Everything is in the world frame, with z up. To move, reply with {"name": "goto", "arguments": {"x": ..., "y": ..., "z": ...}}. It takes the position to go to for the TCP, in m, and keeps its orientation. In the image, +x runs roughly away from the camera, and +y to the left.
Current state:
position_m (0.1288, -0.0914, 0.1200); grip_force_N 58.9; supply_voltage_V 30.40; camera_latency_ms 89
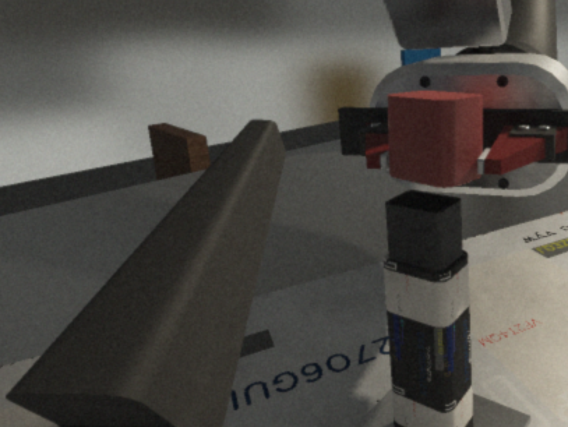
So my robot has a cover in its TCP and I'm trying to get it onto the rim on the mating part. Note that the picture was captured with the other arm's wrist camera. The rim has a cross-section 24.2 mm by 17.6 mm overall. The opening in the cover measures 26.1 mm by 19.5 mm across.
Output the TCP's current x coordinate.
0.1288
